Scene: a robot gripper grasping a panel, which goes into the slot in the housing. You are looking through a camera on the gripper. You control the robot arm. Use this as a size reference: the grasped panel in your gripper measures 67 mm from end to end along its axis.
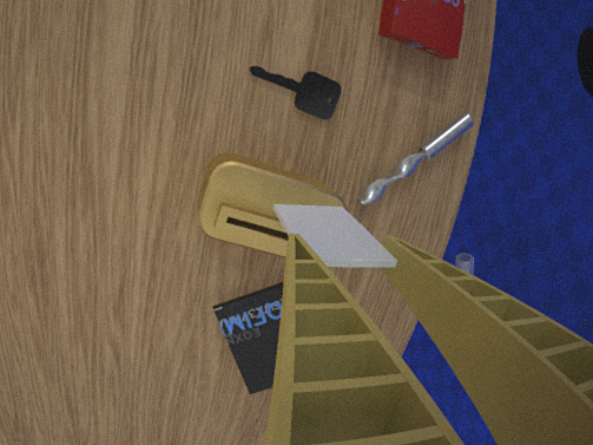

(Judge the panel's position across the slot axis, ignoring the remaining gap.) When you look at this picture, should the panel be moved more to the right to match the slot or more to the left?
left

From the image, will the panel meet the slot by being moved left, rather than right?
Yes

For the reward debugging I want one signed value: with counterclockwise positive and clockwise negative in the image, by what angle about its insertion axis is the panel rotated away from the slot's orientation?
15°

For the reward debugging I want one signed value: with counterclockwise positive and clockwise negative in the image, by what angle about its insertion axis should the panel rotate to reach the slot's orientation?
-15°

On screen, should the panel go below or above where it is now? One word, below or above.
below

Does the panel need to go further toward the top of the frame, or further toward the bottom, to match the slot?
Further toward the bottom
